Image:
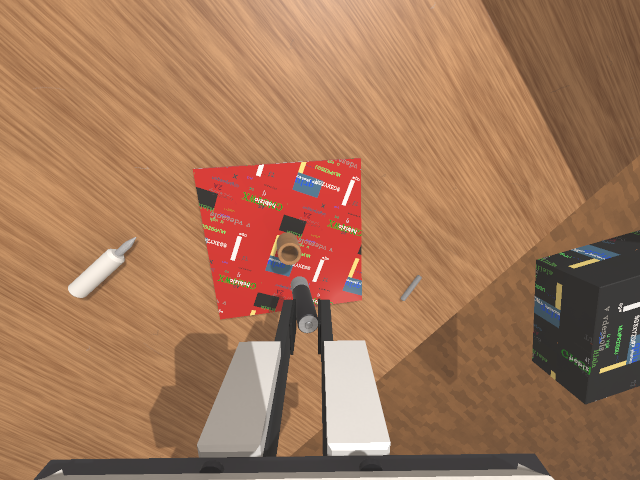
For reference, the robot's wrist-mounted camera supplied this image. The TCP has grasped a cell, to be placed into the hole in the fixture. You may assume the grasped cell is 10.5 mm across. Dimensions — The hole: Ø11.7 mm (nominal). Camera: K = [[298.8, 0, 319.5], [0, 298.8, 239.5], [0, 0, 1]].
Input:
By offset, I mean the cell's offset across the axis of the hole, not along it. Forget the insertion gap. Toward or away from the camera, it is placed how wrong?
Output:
Too far away from the camera

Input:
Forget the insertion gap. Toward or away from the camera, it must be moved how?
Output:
Toward the camera

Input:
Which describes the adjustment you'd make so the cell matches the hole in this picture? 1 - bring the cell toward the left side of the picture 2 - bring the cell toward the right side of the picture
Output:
1

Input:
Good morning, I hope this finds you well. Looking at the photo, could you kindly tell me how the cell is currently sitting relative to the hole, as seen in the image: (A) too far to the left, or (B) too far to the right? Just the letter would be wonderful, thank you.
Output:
B

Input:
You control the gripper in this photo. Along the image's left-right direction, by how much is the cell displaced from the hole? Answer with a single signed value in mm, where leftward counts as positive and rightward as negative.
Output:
-2 mm
